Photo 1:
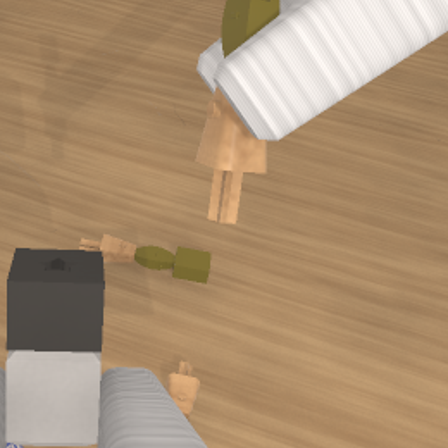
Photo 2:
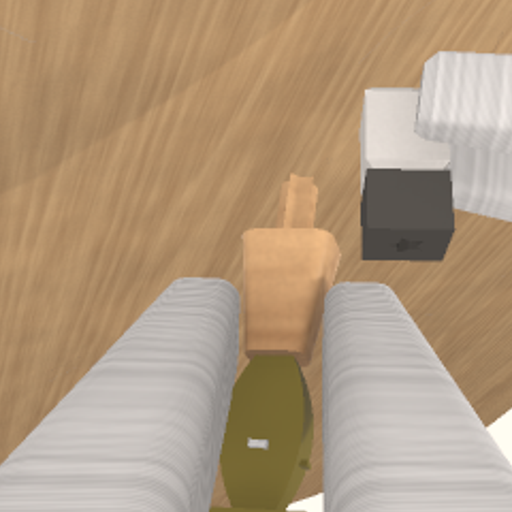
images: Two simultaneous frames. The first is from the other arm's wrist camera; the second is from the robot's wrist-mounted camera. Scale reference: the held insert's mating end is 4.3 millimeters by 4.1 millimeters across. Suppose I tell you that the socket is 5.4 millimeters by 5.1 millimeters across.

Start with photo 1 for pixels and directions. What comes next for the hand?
Tilt the held insert's tail end 2.8° left and 5.7° toward the camera, pivoting on its tip. Roll it 13.8° clockwise, as seen from its tail end. Shift the held insert 22.5 mm left and 17.8 mm toward the camera. Then slide it straight in.

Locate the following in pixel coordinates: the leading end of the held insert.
(222, 221)

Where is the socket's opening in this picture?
(57, 264)

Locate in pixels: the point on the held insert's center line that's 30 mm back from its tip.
(250, 15)

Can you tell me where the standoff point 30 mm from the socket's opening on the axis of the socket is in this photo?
(64, 24)

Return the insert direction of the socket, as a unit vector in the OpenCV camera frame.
[-0.05, 0.95, 0.29]

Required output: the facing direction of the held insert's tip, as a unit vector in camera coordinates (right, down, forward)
[-0.10, 0.97, 0.20]

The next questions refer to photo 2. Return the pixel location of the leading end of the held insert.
(300, 182)

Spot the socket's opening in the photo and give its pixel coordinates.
(406, 245)

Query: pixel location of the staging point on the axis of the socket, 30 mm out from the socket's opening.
(415, 465)

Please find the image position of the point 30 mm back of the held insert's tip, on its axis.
(266, 440)

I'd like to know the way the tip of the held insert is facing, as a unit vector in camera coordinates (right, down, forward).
[0.08, -0.83, 0.55]

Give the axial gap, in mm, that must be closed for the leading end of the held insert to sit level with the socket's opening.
2.1 mm

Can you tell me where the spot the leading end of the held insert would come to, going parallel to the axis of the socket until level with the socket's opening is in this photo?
(301, 166)

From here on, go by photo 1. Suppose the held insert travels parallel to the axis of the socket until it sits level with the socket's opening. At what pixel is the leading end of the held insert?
(221, 234)

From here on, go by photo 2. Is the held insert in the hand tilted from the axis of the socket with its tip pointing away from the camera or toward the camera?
Away

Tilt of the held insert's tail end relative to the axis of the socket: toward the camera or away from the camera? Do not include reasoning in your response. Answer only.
Toward
